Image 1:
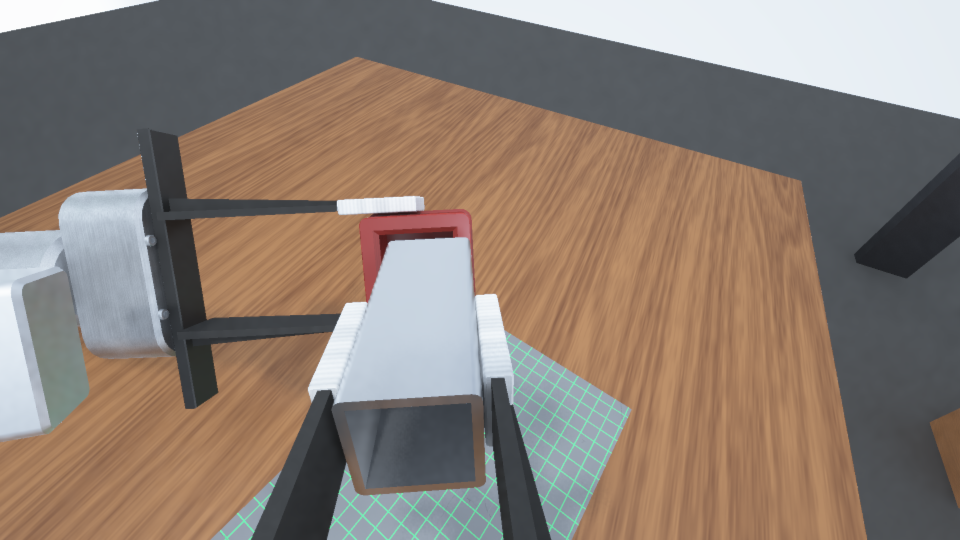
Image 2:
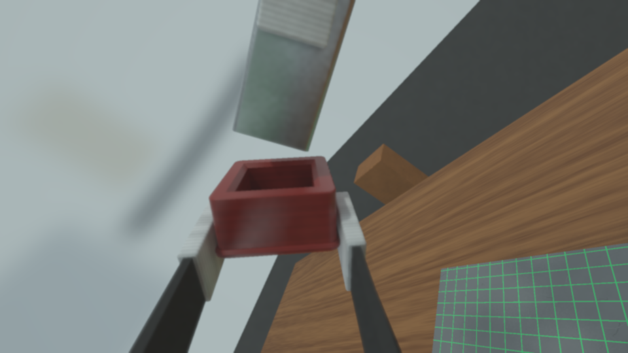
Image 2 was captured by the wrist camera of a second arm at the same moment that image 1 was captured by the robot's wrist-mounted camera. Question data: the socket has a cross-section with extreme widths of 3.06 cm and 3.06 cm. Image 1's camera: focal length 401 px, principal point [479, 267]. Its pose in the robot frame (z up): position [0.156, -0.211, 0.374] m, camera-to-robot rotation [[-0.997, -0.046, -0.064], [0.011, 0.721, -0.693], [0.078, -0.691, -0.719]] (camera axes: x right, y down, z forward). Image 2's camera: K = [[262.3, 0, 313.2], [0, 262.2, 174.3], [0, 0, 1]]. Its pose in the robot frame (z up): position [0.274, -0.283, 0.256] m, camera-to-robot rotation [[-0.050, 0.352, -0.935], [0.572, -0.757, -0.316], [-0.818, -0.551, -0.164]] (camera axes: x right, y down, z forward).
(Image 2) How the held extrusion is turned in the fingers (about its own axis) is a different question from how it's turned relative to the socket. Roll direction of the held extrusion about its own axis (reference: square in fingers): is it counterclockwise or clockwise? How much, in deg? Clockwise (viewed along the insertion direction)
0°
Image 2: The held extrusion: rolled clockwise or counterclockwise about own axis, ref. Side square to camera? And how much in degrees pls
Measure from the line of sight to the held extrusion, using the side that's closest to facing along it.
2° clockwise
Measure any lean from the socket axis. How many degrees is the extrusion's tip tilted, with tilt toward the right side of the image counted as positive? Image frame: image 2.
-19°
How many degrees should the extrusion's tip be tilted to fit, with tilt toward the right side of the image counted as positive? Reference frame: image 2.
19°
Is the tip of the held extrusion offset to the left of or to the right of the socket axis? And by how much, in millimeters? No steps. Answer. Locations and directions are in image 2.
0 mm
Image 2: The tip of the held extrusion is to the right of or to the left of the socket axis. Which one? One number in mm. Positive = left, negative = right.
0
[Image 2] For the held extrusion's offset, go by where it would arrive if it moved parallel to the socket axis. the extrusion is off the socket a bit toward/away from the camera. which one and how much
away, 7 mm
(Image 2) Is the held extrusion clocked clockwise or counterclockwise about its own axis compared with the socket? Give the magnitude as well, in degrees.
0°
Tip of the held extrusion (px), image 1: [432, 275]
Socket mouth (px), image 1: [418, 270]
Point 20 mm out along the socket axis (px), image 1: [413, 278]
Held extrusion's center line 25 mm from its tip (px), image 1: [428, 313]
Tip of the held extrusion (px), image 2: [274, 133]
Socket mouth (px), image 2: [276, 173]
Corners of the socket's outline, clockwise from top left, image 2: [247, 164], [311, 160], [314, 184], [232, 189]
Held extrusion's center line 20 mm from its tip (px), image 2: [286, 86]
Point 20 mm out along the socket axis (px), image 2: [272, 126]
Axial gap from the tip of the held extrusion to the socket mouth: 16 mm
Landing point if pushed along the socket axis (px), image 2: [277, 168]
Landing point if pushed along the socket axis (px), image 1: [434, 268]
